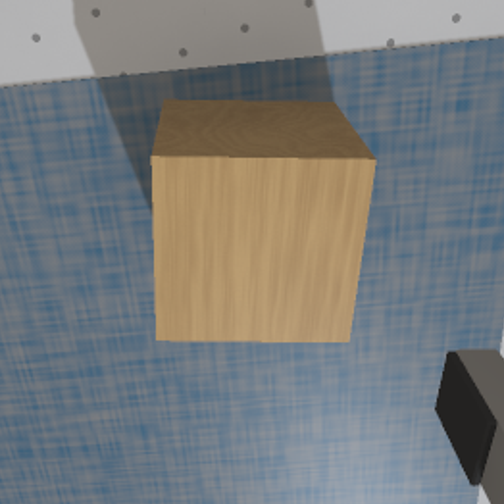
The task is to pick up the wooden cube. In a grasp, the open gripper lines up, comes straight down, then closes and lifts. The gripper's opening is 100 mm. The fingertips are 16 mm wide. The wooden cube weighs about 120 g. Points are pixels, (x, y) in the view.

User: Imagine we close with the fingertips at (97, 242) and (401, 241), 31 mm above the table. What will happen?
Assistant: It's held firmly, and lifts cleanly.
